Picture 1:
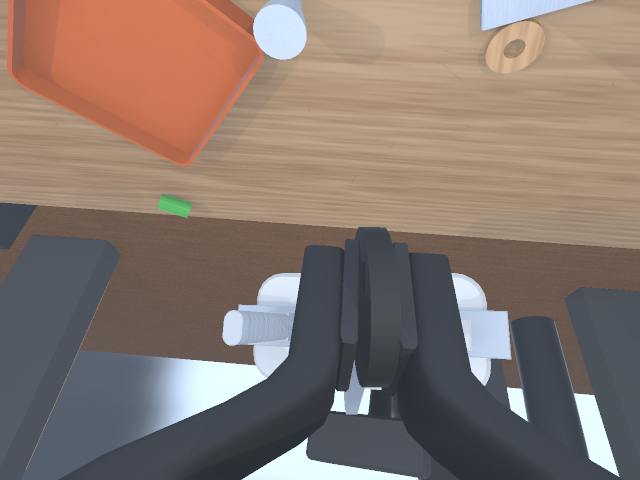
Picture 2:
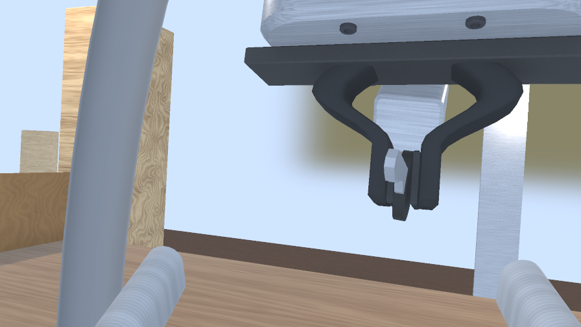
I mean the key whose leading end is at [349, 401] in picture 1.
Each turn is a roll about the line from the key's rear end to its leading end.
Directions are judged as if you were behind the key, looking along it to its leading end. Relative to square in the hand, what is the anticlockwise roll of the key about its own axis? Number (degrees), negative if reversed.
5.4
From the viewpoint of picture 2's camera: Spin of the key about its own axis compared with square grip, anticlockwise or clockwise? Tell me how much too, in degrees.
5.4° clockwise
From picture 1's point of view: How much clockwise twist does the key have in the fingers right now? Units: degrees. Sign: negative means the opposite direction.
-5.4
